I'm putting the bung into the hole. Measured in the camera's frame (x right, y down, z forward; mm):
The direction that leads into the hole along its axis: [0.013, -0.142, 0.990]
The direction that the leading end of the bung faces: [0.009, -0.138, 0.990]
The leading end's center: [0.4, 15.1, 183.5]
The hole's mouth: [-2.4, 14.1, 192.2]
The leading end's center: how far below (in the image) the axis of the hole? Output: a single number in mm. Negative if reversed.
-0.2
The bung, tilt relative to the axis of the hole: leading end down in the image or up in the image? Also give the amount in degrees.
0°
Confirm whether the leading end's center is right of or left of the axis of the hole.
right
